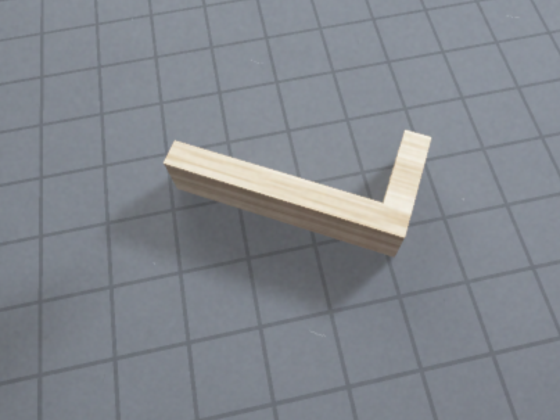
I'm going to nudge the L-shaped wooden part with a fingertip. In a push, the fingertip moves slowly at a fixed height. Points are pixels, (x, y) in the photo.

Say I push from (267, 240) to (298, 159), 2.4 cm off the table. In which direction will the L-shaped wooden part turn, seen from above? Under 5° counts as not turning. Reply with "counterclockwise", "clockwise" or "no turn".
clockwise
